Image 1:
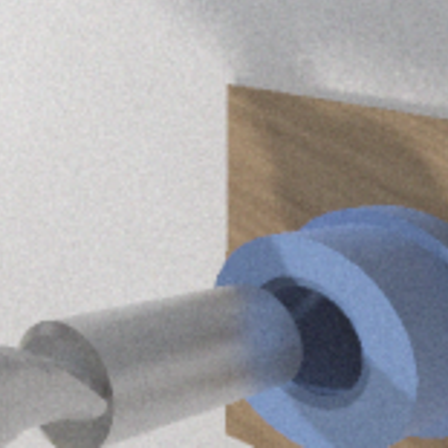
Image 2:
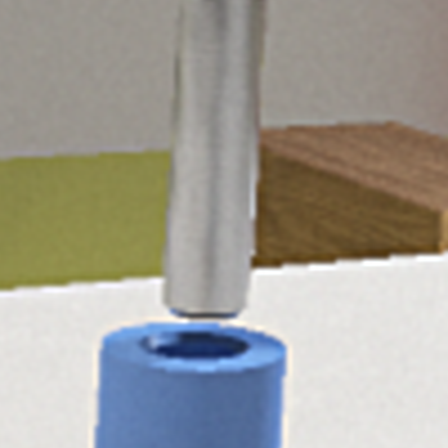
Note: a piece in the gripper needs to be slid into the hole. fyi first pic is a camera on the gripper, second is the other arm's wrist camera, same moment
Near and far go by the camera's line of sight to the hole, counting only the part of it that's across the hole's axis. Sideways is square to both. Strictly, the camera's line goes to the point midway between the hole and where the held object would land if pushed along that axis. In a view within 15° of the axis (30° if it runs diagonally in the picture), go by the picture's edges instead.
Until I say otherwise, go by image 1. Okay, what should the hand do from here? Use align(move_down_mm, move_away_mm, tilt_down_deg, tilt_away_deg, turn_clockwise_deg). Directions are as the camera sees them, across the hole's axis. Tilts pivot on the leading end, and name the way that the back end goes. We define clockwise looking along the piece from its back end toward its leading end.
align(2.1, -3.9, 0, 0, 0)
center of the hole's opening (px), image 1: [306, 340]
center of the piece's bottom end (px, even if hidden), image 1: [258, 333]
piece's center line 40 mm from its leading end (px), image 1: [79, 381]
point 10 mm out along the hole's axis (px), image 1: [270, 351]
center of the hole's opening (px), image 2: [194, 345]
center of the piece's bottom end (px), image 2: [204, 312]
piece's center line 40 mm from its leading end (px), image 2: [222, 7]
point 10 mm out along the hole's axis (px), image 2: [198, 268]
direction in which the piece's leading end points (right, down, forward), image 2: [-0.06, 1.00, 0.04]
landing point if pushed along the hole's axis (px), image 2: [203, 337]
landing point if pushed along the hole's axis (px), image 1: [269, 329]
